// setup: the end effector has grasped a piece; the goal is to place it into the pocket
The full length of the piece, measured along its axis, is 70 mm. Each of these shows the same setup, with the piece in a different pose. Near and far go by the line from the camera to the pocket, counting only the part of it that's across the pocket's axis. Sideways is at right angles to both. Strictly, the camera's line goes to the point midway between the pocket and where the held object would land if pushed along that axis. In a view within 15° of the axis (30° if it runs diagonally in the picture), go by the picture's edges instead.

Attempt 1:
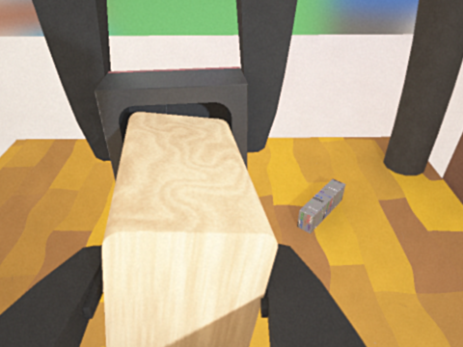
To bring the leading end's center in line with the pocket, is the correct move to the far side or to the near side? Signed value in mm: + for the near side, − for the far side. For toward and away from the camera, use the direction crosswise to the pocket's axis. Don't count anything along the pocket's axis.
+1.7
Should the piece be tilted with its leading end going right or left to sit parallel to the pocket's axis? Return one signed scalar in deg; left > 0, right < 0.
-4
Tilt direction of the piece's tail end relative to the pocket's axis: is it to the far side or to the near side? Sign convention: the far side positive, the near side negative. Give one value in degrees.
-1
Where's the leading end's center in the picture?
(176, 178)
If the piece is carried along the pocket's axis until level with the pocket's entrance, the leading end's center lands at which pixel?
(176, 176)

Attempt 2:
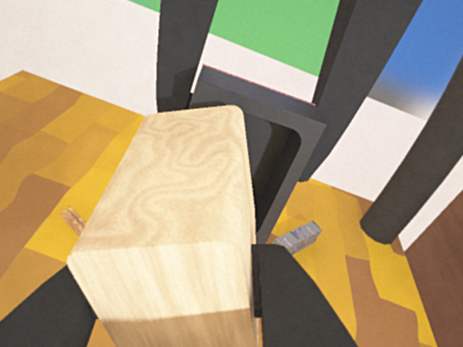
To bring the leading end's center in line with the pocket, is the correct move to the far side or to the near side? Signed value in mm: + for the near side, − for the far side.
-6.8
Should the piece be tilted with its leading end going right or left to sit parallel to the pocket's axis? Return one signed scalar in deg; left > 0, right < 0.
+1
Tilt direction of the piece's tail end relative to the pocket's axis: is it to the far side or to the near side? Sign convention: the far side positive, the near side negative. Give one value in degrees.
+5
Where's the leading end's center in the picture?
(203, 171)
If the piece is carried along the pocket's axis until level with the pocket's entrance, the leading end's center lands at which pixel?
(205, 161)

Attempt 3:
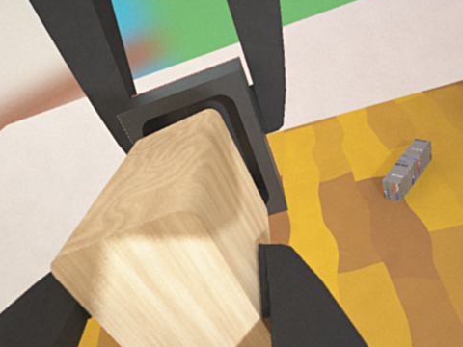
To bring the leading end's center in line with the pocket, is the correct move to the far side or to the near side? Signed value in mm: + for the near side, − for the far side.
-0.7
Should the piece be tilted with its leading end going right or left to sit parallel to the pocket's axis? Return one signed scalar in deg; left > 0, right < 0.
+1
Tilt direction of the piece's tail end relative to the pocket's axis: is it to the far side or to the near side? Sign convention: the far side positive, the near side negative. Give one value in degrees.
-2
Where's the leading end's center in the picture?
(203, 181)
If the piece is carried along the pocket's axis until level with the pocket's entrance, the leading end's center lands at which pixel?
(206, 165)

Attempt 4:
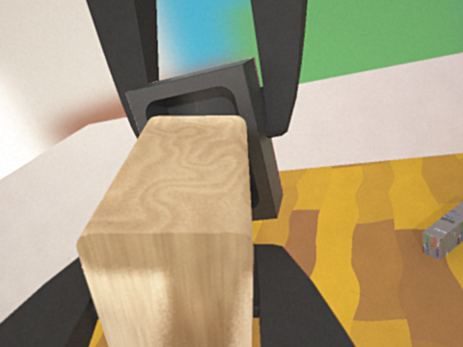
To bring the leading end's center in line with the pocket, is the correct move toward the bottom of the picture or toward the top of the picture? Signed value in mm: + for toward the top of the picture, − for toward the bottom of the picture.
+2.3
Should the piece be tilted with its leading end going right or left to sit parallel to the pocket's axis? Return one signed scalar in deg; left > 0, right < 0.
-13
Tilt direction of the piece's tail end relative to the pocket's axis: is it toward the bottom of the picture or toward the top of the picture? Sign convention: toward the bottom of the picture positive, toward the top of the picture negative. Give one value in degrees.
+6
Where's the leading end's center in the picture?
(200, 178)
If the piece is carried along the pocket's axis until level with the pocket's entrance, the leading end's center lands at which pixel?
(212, 163)

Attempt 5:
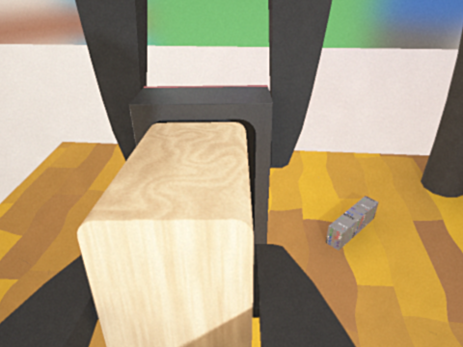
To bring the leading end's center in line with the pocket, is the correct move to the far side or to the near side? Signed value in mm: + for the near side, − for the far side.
-1.8
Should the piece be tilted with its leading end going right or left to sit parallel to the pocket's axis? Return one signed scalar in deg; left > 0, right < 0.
+1
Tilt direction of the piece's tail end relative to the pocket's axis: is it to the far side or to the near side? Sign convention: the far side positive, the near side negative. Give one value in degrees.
-3
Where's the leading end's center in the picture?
(200, 185)
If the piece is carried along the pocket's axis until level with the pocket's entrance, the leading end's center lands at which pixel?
(201, 180)

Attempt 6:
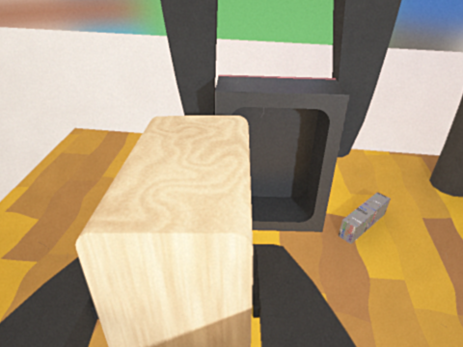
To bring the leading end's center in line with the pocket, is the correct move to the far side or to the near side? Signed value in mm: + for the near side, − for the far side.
-5.2
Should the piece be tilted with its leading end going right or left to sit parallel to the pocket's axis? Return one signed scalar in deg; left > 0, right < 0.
0
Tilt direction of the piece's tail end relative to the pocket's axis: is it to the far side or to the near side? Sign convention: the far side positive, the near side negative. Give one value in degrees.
0
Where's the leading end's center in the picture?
(202, 178)
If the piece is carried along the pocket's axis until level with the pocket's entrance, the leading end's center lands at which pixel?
(205, 160)

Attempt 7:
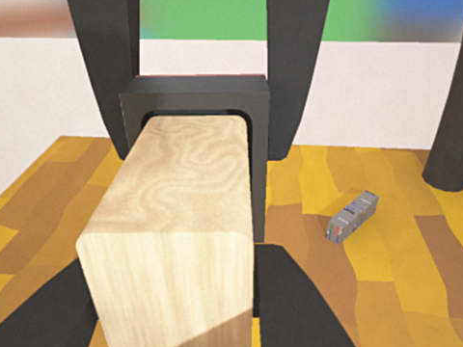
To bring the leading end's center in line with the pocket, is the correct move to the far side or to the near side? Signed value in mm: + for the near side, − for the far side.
0.0
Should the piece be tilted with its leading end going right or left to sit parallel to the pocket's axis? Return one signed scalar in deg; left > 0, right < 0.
0
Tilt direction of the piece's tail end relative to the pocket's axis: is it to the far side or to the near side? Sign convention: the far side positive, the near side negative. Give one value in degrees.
0
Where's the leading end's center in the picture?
(200, 178)
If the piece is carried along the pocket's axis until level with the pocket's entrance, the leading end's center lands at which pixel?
(200, 178)

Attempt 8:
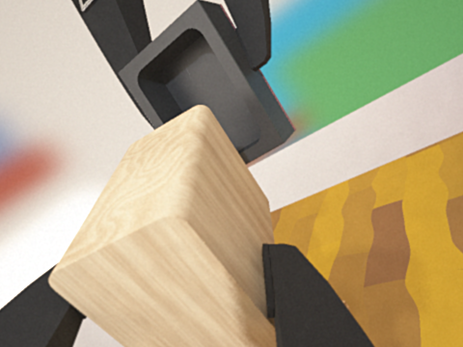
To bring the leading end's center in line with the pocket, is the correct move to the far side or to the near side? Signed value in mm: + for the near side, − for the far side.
-0.4
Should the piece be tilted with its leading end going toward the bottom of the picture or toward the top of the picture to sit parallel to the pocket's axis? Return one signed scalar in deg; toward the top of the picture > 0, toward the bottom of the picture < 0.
-18
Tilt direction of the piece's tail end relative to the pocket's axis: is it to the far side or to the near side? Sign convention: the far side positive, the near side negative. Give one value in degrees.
-12
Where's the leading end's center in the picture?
(202, 178)
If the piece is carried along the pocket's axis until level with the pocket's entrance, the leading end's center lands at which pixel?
(227, 157)
